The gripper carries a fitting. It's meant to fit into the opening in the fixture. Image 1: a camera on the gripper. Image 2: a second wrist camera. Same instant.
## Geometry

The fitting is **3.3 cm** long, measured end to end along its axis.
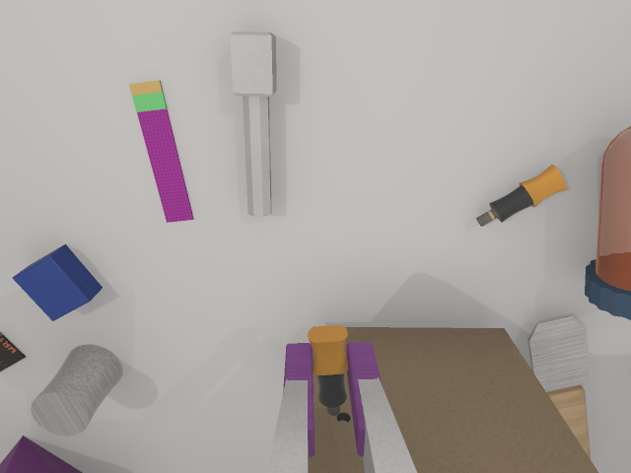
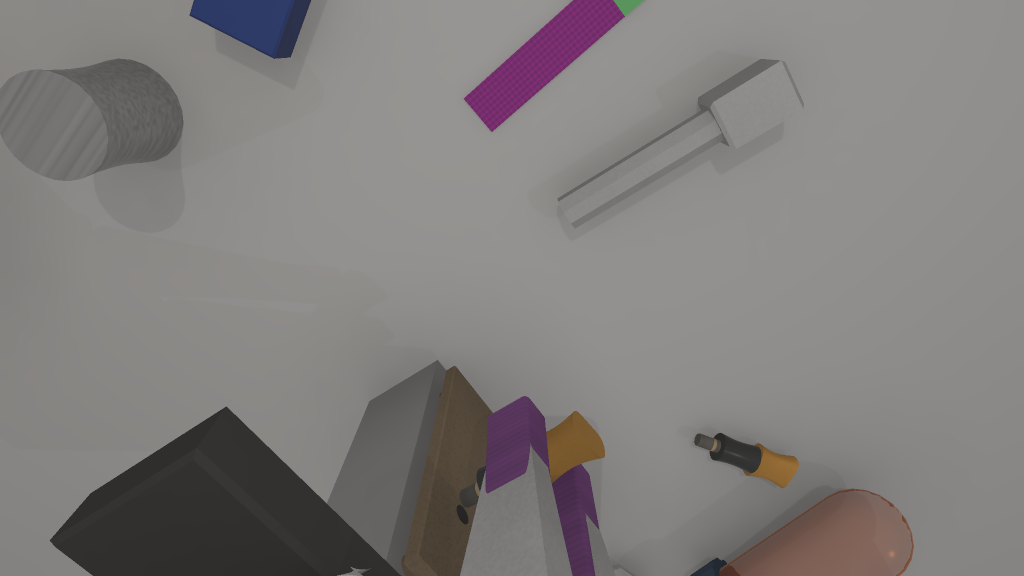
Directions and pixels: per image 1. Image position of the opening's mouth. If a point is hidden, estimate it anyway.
(343, 417)
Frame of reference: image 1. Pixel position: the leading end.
(333, 410)
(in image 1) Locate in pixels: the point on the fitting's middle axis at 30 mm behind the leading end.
(328, 342)
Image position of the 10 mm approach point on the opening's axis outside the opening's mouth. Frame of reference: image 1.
(344, 393)
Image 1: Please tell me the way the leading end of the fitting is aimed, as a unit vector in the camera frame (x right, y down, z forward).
[0.08, 0.86, 0.51]
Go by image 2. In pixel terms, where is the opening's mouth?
(462, 514)
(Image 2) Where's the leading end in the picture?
(464, 499)
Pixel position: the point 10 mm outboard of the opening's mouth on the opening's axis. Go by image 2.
(499, 494)
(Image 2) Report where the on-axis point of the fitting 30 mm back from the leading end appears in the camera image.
(575, 441)
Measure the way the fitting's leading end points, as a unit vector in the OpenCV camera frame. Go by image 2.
[-0.79, 0.52, 0.34]
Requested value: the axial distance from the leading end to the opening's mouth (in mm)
2.8 mm
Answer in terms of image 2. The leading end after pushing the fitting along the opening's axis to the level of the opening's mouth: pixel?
(454, 504)
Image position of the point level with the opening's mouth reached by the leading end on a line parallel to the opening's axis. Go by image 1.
(333, 417)
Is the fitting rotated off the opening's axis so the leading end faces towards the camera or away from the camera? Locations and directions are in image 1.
Away
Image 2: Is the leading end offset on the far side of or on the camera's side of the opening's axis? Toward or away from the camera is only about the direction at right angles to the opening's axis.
Camera's side
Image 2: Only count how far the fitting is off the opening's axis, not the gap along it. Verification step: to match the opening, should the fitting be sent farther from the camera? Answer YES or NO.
YES
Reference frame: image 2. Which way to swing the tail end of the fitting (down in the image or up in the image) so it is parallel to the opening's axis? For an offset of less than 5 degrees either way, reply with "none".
none
